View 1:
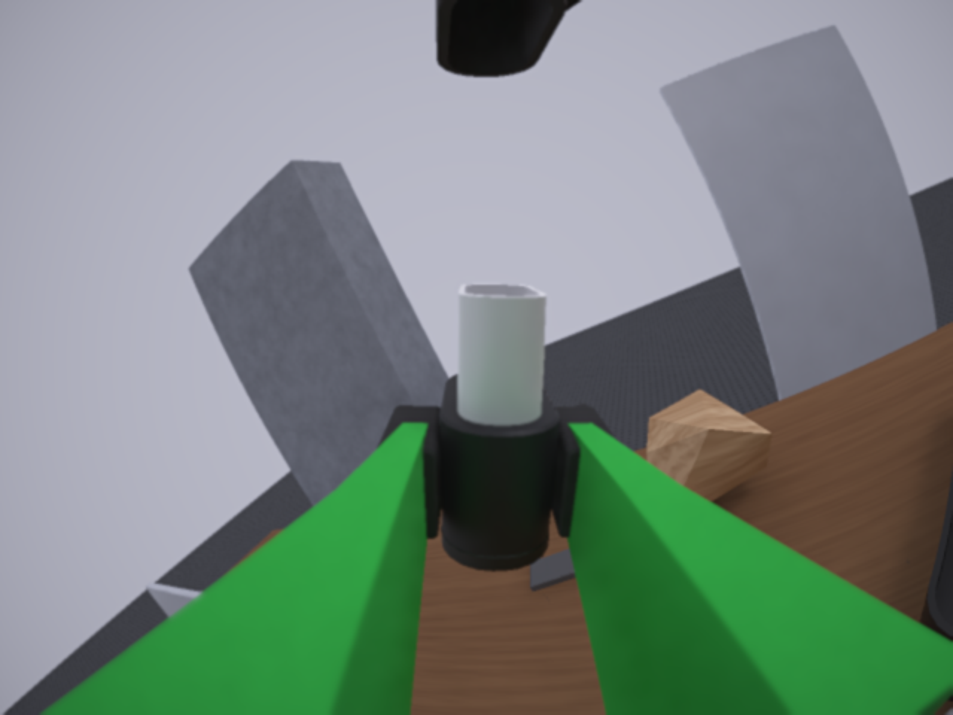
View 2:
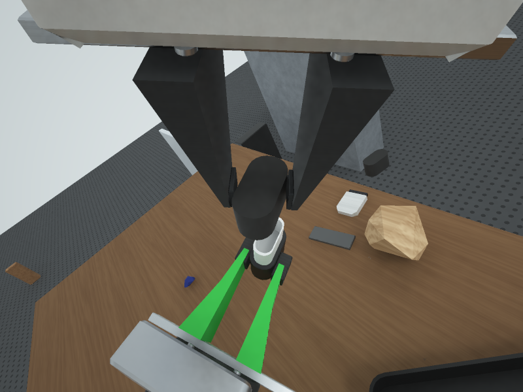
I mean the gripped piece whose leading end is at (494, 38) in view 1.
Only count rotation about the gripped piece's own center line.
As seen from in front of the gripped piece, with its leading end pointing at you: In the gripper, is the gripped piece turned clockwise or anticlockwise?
Anticlockwise
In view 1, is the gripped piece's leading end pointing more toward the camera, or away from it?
Toward
